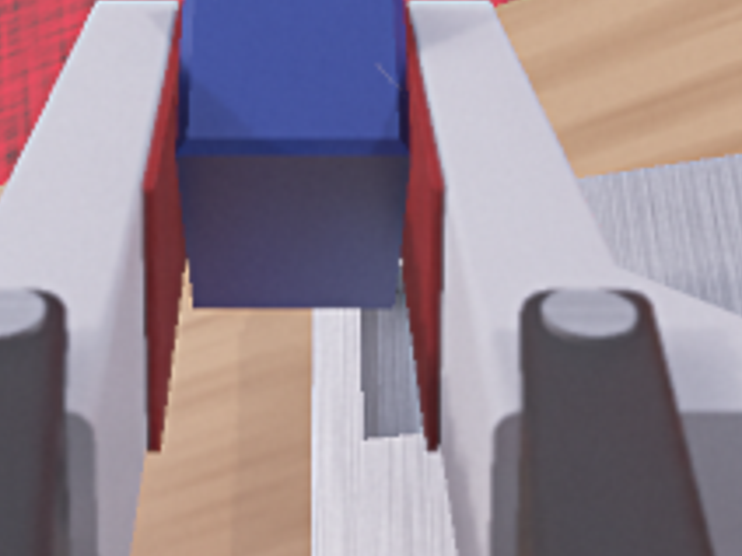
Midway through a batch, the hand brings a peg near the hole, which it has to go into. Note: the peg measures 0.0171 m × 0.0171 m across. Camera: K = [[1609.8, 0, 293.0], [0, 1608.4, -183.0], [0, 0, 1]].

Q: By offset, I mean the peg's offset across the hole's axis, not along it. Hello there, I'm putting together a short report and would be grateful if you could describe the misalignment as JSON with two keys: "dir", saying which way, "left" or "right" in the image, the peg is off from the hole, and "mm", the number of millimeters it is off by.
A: {"dir": "left", "mm": 5}
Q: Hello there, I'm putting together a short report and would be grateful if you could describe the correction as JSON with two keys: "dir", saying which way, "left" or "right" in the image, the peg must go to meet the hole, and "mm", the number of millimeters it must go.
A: {"dir": "right", "mm": 5}
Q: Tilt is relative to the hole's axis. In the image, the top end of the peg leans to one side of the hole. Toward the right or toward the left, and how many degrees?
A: Toward the right, 19°
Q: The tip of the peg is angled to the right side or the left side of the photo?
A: It is angled to the left side.
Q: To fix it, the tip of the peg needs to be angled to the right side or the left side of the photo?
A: It needs to be angled to the right side.
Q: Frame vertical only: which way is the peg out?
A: Toward the bottom
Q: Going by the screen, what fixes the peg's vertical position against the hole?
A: Bring it higher
